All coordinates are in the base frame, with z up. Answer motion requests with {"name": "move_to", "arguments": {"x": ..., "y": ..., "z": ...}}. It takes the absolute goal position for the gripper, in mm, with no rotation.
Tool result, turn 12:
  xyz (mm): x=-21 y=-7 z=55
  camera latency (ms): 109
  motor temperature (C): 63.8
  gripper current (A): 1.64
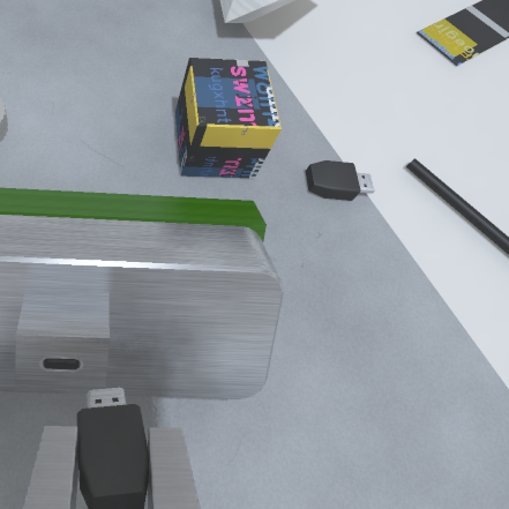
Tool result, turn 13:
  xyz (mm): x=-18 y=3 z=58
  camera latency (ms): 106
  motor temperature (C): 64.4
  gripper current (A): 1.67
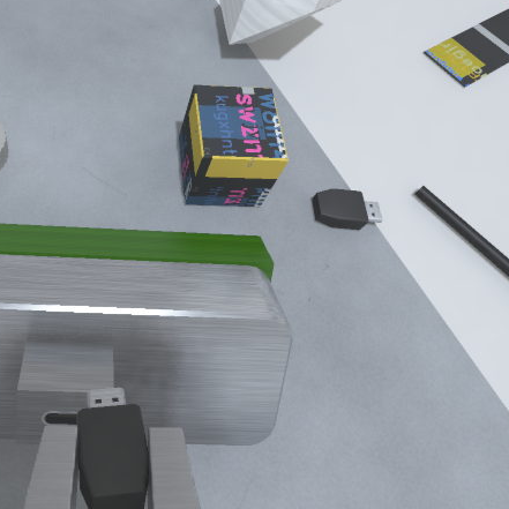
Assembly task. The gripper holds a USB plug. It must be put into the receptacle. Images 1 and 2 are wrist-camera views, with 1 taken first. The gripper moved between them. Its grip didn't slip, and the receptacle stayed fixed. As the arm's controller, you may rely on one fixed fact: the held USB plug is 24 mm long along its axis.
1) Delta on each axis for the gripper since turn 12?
x=3 y=10 z=3

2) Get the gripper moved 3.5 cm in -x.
{"name": "move_to", "arguments": {"x": -53, "y": 3, "z": 58}}
